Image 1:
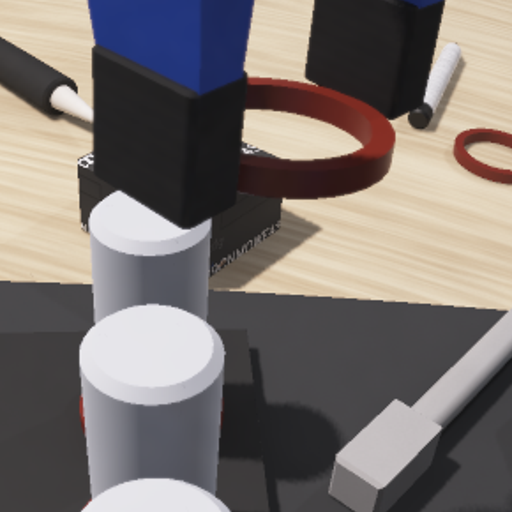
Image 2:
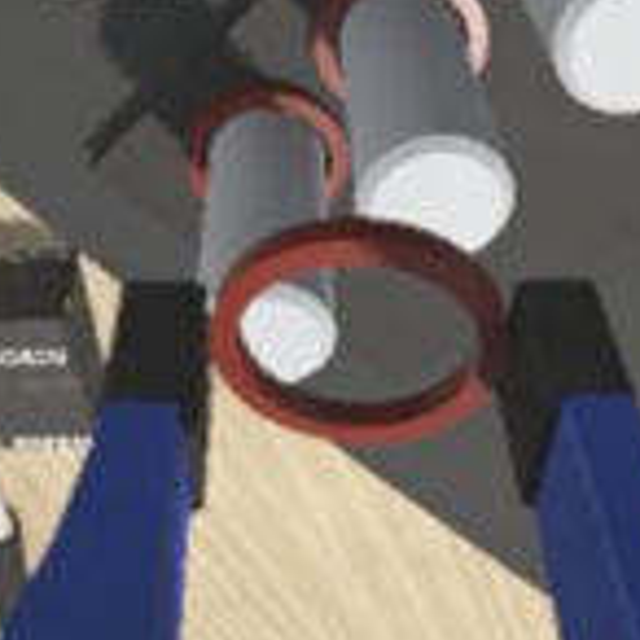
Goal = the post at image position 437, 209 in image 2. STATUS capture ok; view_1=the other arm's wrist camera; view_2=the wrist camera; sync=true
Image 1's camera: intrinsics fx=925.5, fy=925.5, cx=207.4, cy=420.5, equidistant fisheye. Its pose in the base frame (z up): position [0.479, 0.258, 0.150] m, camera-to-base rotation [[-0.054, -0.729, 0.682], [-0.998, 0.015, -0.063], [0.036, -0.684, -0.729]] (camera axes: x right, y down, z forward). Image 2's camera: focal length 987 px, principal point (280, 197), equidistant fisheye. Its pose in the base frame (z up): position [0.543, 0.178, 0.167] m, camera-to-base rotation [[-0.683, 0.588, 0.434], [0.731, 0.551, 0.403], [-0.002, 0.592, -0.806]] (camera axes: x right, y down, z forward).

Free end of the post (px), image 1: (151, 343)
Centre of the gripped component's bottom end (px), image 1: (273, 145)
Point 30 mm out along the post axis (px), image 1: (151, 191)
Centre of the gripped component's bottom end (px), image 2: (359, 326)
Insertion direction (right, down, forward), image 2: [0.00, -0.59, 0.81]
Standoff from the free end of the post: 36 mm
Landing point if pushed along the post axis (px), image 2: (344, 153)
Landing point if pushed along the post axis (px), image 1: (256, 332)

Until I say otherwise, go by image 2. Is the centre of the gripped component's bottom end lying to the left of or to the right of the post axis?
Left

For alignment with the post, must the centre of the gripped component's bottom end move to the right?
Yes

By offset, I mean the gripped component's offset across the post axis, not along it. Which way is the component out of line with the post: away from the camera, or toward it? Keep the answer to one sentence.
It is out of line toward the camera.

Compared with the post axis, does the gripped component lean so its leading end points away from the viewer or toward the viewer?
Toward

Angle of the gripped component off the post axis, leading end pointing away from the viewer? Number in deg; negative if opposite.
-1.6
